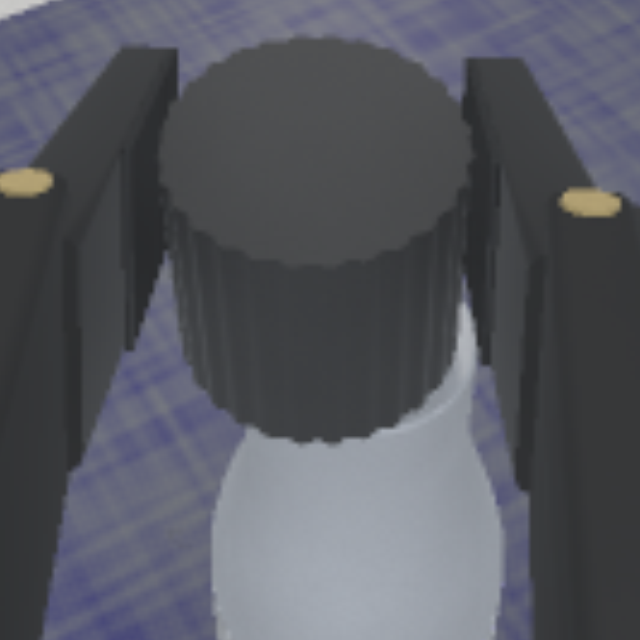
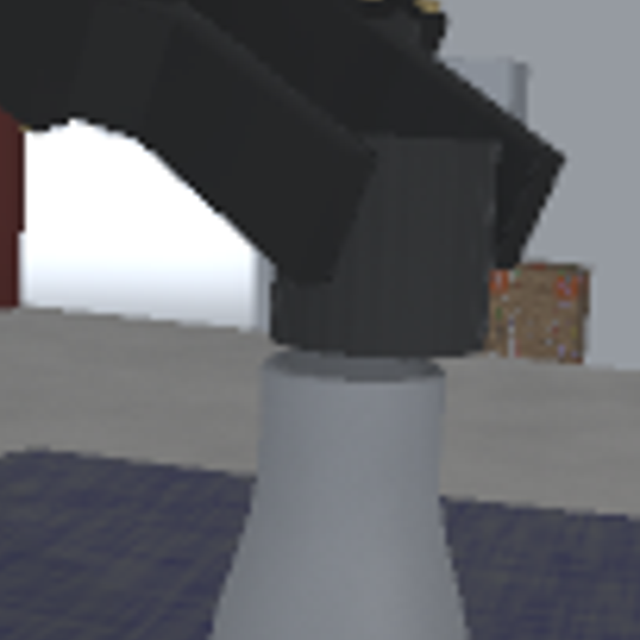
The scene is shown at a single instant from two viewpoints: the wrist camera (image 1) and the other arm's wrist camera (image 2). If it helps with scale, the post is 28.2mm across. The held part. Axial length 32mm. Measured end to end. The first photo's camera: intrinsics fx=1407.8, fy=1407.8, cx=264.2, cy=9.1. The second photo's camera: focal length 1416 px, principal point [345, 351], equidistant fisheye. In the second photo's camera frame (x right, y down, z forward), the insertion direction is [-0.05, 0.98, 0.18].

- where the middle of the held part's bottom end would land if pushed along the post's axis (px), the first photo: [318, 336]
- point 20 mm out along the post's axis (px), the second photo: [360, 232]
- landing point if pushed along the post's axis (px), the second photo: [377, 360]
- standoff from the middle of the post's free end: 3 mm
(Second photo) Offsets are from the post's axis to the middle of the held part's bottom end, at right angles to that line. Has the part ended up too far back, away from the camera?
Yes
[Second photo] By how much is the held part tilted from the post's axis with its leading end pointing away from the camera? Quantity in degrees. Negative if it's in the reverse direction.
-1
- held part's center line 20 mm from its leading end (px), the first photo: [315, 213]
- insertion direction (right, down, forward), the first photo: [0.03, 0.77, 0.64]
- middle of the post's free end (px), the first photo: [362, 333]
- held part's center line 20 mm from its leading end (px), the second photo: [384, 212]
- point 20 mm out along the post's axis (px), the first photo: [365, 225]
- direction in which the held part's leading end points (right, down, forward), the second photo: [-0.04, 0.99, 0.15]
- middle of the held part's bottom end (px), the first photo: [318, 321]
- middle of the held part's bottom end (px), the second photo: [378, 341]
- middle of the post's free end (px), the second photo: [354, 363]
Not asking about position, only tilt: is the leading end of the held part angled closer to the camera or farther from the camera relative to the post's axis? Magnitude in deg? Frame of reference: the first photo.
1° farther
